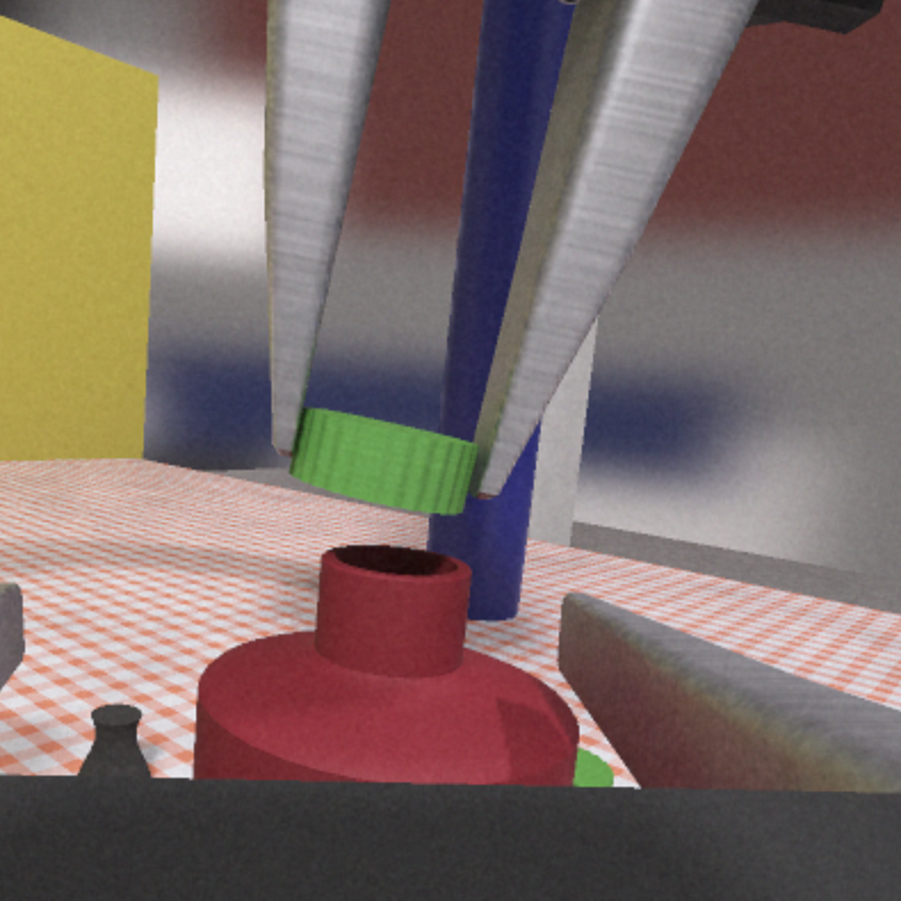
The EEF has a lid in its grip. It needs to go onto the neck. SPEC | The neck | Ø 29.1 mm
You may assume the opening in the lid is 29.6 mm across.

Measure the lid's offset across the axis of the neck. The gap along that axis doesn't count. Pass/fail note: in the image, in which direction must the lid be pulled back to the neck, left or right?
Right
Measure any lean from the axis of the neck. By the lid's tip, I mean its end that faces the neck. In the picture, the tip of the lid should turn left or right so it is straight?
right
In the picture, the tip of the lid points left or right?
left
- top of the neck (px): (395, 560)
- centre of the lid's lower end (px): (374, 490)
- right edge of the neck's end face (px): (468, 567)
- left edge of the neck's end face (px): (324, 553)
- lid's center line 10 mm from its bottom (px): (386, 439)
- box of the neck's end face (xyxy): [325, 544, 468, 578]
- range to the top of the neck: 16.0 cm
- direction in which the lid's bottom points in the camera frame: [-0.21, 0.97, 0.16]
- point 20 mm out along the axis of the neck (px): (405, 457)
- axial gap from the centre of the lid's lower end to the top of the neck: 13.3 mm
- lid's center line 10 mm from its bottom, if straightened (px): (379, 438)
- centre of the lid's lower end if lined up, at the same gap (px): (402, 492)
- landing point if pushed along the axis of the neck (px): (368, 557)
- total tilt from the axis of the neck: 8°
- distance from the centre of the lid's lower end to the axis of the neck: 5.3 mm
